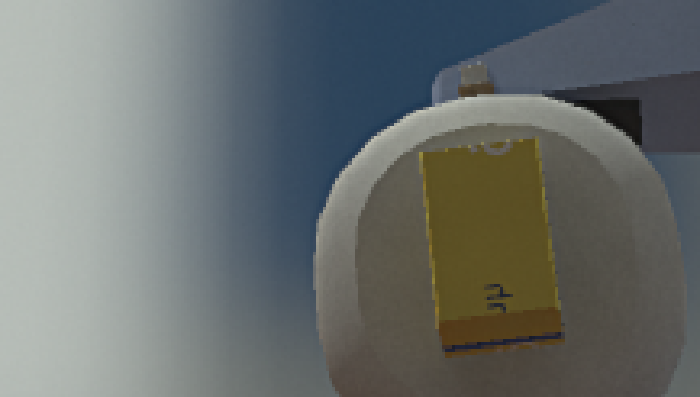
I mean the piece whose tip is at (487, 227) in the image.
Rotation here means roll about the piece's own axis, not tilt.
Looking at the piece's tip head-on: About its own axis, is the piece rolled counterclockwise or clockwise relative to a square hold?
counterclockwise
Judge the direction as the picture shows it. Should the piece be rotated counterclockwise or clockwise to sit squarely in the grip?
clockwise
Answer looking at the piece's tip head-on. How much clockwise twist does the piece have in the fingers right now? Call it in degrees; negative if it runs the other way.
-4.9
